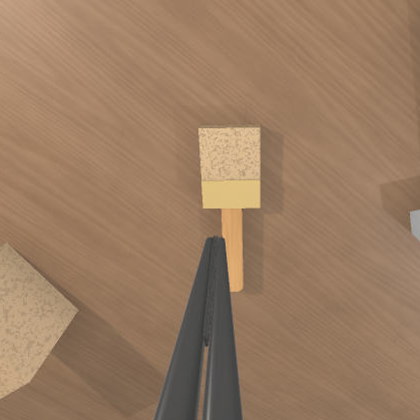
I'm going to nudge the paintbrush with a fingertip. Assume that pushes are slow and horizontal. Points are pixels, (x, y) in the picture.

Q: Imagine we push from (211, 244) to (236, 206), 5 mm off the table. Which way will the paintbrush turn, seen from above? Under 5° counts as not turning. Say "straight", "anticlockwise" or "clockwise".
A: anticlockwise
